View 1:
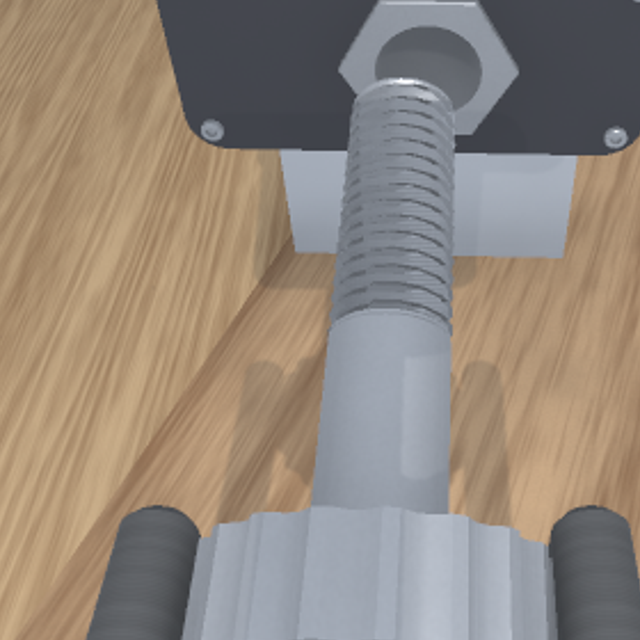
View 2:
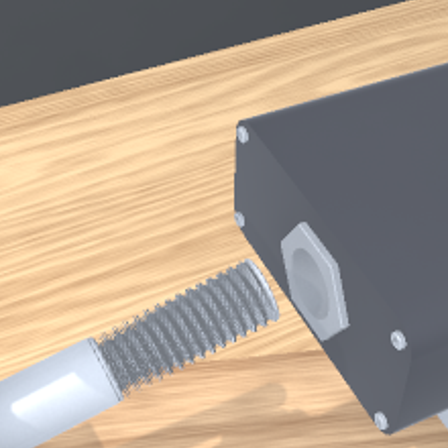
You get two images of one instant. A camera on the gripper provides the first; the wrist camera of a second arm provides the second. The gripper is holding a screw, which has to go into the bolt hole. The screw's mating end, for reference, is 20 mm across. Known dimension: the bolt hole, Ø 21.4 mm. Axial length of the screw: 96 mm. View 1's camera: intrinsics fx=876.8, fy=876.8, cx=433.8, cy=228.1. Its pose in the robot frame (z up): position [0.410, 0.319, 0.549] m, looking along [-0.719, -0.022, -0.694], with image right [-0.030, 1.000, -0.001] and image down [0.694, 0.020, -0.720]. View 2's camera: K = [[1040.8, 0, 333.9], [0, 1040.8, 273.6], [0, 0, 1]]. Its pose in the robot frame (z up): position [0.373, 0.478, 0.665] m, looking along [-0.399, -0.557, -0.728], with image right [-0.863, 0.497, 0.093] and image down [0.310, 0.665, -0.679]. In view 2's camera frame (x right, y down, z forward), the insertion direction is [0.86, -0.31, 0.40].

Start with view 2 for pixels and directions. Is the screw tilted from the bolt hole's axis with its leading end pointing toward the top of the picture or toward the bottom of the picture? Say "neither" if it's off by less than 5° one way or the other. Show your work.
Leading end at (263, 288)
50 mm back along its center line: (99, 372)
If it were straight, that would be at (92, 349)
The difference has a component of 24.3 px toward the bottom of the picture
At about 3.8 px/mm, that's 24.3 / 3.8 = 6.4 mm
Its back end leans asin(6.4 / 50) = 7° that way, so its leading end points toward the top of the picture
So: Up
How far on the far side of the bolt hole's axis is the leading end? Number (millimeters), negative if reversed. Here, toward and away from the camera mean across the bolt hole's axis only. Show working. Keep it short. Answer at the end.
View 2: leading end at (263, 288), bolt hole at (309, 284)
View 1: leading end at (403, 110), bolt hole at (428, 73)
Let g be the gap along the axis, d the offset away from view 2's camera, and s the offset downward in view 2
s ≈ -3.2 mm
In view 2 it looks 12.5 mm out along the axis: 0.93 g + 0.38 d = 12.5
In view 1 it looks -4.2 mm across the axis (right is positive): -0.57 d + 0.82 s = -4.2
Solving: g = 12.3 mm, d = 2.8 mm
So: 2.8
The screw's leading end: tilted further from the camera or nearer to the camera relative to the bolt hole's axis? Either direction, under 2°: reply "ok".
Nearer
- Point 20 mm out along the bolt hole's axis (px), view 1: (424, 135)
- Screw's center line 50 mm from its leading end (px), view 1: (389, 349)
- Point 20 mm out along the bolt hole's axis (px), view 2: (246, 307)
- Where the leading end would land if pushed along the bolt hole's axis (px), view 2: (302, 274)
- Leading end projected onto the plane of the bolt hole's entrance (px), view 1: (407, 73)
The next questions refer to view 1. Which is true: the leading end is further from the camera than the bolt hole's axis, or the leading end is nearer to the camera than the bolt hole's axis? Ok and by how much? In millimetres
Further, 0.6 mm
